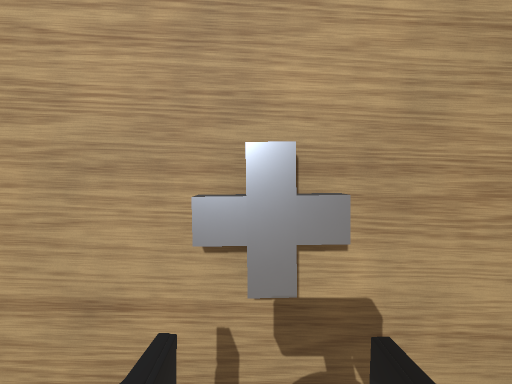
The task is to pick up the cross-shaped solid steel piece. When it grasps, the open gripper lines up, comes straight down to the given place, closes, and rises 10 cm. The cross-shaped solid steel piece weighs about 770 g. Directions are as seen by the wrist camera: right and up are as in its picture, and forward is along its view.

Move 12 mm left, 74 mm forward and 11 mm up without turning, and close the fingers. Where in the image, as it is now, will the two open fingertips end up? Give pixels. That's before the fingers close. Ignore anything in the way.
(186, 278) and (307, 280)

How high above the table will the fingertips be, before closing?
9 mm

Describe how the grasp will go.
It swings in the fingers, since they grip too far from its center of mass.
